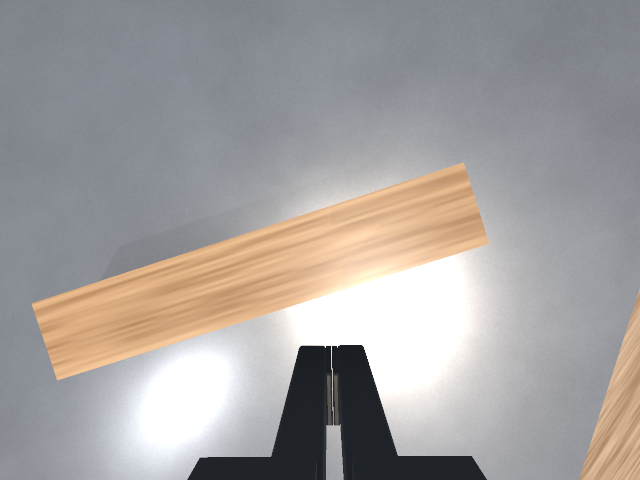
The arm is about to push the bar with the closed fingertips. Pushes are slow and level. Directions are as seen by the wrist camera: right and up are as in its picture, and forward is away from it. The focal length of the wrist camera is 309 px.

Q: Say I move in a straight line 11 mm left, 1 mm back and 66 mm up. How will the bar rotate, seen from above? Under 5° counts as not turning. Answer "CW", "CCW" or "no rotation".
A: CCW

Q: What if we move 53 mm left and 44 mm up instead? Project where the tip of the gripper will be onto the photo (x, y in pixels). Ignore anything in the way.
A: [195, 251]

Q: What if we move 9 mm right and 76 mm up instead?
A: [356, 169]

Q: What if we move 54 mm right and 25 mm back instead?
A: [513, 399]

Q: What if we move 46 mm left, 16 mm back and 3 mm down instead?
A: [196, 394]
